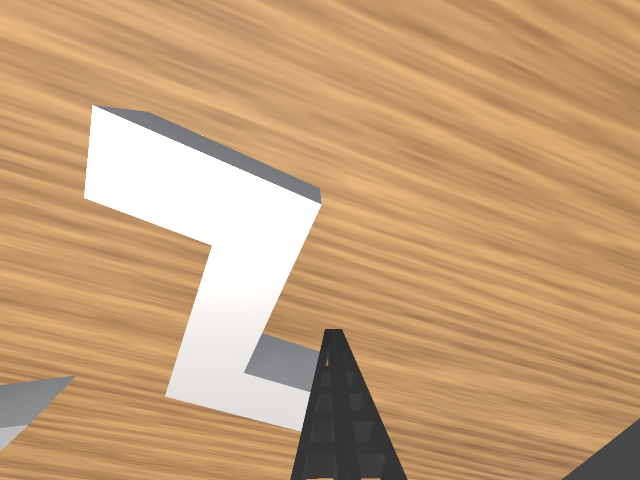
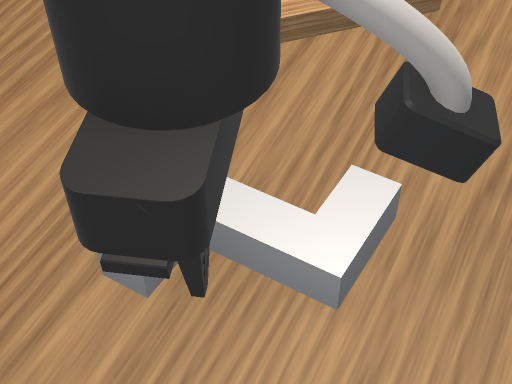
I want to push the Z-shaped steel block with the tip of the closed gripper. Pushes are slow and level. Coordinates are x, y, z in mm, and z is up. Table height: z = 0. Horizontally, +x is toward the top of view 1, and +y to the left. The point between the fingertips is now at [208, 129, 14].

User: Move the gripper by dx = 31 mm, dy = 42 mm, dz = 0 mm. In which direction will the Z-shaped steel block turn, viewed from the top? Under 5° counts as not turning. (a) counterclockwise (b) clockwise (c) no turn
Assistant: a

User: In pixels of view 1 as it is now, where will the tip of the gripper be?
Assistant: [231, 276]

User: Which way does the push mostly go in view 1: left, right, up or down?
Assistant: left

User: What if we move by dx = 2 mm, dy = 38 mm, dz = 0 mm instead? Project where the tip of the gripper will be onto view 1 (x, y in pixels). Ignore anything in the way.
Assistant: [250, 332]

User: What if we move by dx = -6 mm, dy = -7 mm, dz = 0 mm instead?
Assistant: [348, 343]

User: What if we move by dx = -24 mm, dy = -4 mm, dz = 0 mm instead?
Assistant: [340, 371]

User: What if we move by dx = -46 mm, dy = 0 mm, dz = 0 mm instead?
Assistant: [331, 401]
